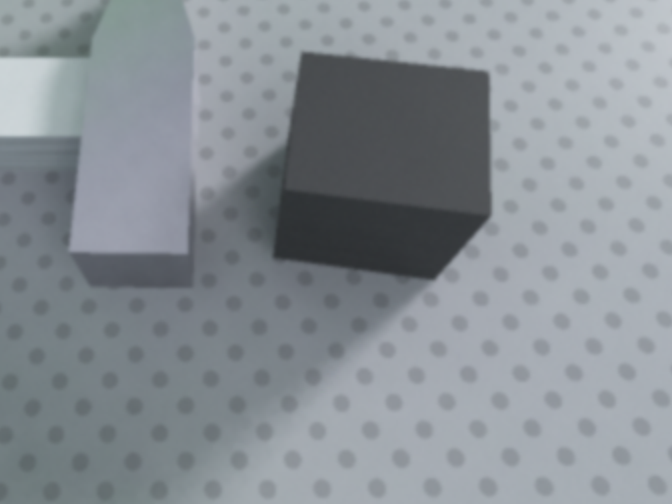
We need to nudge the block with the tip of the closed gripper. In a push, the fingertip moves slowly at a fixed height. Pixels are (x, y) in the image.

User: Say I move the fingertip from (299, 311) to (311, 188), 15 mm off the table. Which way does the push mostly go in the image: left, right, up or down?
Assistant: up

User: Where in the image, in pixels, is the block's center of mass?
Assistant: (371, 172)

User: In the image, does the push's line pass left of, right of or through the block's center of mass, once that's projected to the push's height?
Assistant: Left of it

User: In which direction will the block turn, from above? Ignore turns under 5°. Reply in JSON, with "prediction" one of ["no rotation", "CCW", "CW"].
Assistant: {"prediction": "CW"}
